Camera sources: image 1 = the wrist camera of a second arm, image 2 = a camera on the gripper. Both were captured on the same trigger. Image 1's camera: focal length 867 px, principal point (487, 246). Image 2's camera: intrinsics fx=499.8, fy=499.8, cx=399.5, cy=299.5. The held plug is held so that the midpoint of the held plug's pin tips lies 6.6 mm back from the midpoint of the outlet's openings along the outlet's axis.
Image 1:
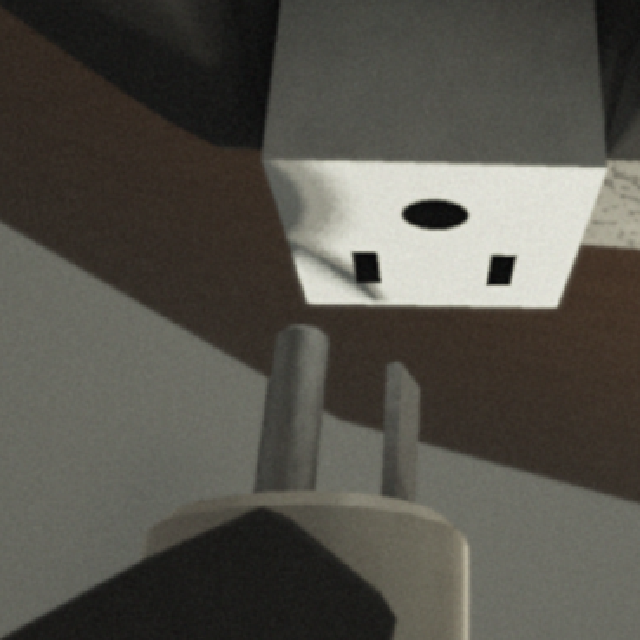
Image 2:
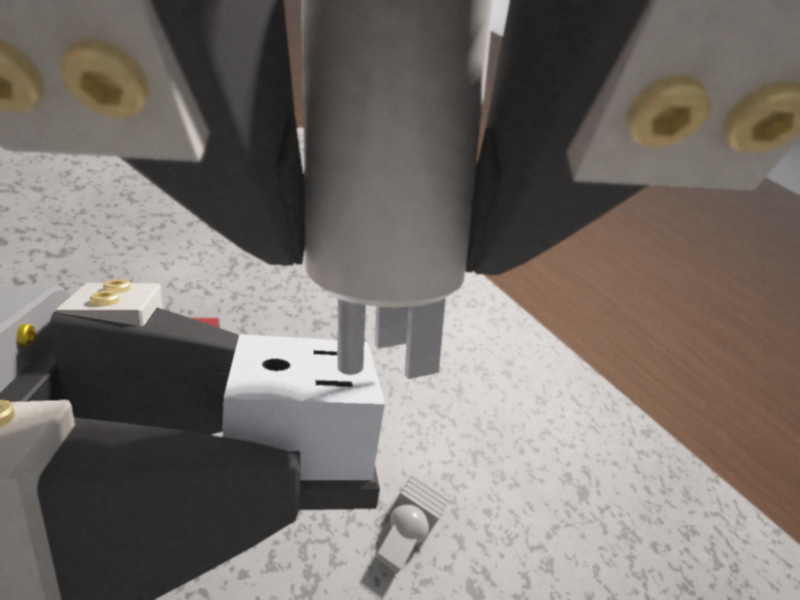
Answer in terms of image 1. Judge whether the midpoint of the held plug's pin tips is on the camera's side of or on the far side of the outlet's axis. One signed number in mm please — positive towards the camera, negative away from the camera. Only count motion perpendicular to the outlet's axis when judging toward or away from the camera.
-13.3
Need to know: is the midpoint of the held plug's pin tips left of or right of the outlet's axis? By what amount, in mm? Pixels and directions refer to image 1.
Left, 9.5 mm
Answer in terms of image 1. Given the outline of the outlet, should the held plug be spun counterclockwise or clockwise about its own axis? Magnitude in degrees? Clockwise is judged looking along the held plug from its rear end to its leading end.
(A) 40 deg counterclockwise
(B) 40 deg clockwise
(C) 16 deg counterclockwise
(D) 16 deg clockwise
D
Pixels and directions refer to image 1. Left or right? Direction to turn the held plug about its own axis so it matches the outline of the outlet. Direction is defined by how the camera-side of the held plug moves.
Right
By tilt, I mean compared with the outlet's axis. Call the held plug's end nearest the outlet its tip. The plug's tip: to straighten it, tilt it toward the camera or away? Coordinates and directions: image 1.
Toward, by 6°.
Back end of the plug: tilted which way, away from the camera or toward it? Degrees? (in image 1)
Toward the camera, 6°
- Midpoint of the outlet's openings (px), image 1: (434, 246)
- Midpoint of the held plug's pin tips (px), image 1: (326, 359)
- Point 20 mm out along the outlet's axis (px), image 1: (430, 472)
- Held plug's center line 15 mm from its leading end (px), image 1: (312, 513)
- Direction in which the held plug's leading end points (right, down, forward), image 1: [-0.01, -0.85, 0.53]
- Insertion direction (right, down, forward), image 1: [-0.01, -0.90, 0.44]
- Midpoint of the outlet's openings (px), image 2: (306, 366)
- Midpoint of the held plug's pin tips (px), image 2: (380, 364)
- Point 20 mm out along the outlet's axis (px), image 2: (316, 271)
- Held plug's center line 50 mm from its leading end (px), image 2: (393, 64)
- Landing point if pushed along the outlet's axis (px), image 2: (375, 395)
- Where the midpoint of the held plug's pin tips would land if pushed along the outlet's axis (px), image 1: (331, 297)
